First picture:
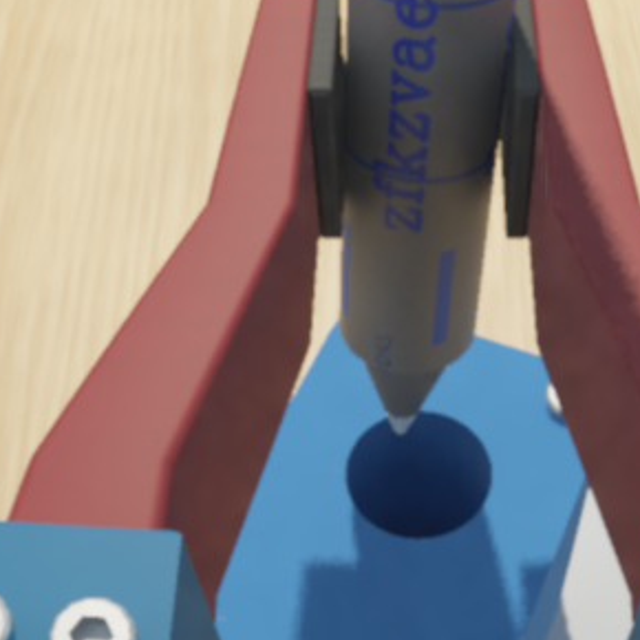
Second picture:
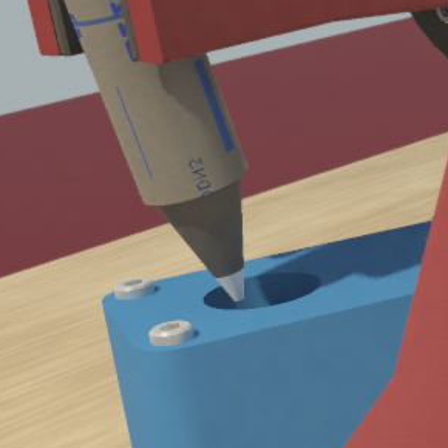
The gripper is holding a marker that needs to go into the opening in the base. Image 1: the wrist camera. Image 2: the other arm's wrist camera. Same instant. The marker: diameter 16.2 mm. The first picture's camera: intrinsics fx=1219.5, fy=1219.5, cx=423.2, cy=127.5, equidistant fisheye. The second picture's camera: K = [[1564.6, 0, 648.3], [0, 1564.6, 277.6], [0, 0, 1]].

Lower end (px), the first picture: [400, 428]
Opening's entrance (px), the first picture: [418, 473]
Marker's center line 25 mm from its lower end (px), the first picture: [410, 289]
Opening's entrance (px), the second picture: [262, 290]
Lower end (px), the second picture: [239, 299]
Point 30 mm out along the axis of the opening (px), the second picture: [230, 105]
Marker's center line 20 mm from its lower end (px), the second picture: [194, 180]
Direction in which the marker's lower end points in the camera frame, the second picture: [0.24, 0.90, 0.38]
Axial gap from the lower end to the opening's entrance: 0.8 mm
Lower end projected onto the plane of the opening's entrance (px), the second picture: [240, 304]
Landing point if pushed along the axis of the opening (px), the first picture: [400, 431]

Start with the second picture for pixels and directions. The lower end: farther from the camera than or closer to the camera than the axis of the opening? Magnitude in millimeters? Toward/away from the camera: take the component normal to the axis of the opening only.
5.4 mm closer

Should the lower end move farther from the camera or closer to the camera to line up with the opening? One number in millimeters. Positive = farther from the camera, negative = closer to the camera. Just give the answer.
5.4

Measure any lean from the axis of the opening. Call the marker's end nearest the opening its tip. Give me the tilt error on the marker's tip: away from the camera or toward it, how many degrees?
Away from the camera, 2°

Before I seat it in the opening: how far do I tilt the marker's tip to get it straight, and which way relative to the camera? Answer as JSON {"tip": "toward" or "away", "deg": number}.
{"tip": "toward", "deg": 2}

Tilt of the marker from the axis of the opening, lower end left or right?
Right

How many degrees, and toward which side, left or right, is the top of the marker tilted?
10 degrees, left
